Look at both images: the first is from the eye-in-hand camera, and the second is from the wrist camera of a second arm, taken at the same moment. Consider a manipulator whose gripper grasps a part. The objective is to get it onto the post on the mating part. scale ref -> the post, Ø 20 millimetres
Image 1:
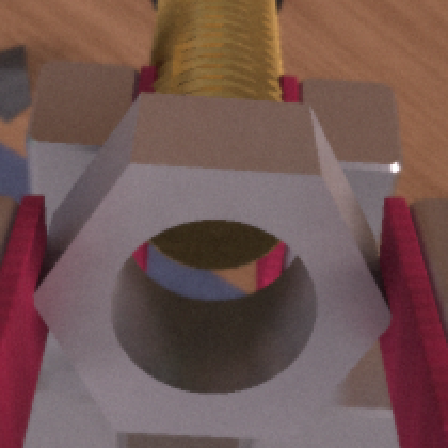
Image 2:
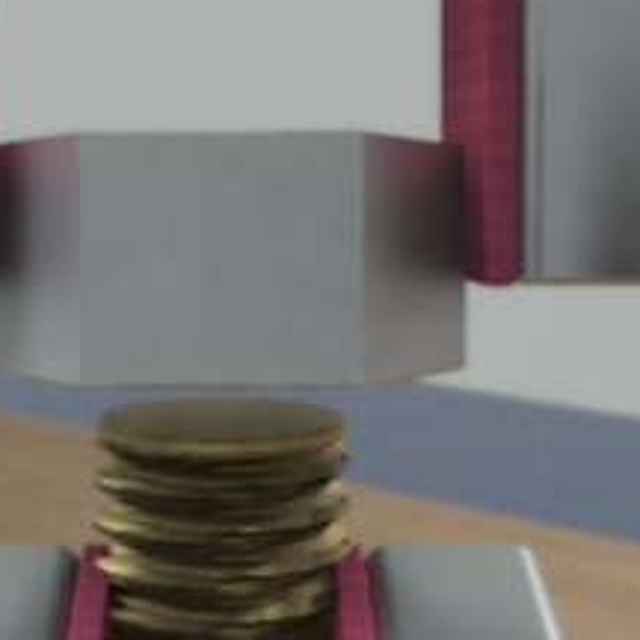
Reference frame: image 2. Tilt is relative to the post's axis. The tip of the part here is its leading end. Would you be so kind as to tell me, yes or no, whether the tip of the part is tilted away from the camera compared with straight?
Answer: No
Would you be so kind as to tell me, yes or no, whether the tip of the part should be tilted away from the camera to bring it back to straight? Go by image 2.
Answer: Yes
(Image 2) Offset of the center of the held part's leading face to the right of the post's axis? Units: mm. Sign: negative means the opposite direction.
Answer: 0.0
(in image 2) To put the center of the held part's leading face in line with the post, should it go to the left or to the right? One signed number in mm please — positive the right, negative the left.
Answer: 0.0
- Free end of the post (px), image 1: [215, 206]
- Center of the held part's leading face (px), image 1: [214, 223]
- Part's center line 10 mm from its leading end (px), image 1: [214, 271]
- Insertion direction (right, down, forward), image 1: [-0.03, -0.42, 0.91]
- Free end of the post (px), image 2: [221, 415]
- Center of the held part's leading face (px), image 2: [221, 370]
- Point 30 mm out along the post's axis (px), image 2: [221, 16]
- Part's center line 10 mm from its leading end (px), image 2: [221, 238]
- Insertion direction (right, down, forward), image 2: [0.00, 1.00, 0.07]
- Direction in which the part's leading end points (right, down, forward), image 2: [0.00, 1.00, 0.01]
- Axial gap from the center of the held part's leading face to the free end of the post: 3.4 mm
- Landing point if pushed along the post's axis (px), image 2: [221, 415]
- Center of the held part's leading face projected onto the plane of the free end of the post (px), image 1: [214, 207]
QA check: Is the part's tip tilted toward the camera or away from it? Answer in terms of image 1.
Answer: The tip is tilted 3° away from the camera.
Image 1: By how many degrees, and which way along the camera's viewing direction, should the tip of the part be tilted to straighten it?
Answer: 3° toward the camera
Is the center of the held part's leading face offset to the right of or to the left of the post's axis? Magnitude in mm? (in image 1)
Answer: 0.0 mm
